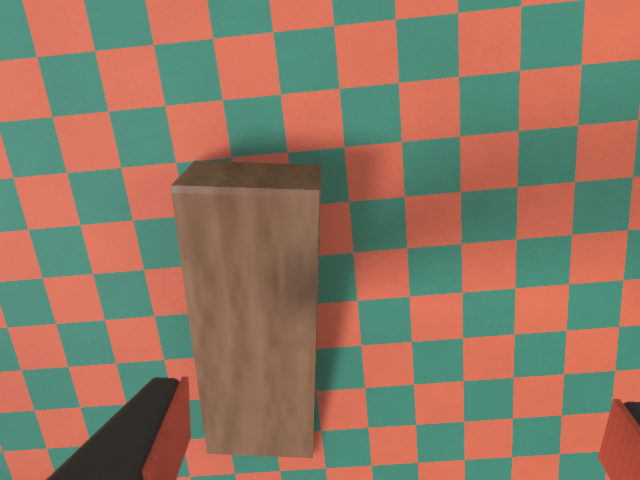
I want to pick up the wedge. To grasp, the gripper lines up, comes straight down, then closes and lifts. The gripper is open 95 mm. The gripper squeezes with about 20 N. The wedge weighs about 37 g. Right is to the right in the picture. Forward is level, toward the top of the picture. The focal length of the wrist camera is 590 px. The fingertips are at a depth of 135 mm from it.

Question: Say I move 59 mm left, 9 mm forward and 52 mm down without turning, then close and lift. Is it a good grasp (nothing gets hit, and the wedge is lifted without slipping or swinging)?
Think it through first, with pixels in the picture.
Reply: Open fingertips: [36, 273] and [344, 289]
Their height above the table: 7 mm
Way in: clear.
The fingers overlap it by 14 mm from their tips.
Width at the pads: 37 mm
Once gripped, the pads press on it head-on.
Weight: about 37 g
Center of mass: [255, 294], 3 mm horizontally from the middle of where it's gripped
The pads can hold that.
Answer: Yes.

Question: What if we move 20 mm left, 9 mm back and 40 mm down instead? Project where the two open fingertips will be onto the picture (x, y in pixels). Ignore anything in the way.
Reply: [156, 347] and [473, 363]

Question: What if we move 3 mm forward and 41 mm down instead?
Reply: [221, 312] and [546, 328]

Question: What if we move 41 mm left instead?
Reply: [14, 404] and [425, 425]
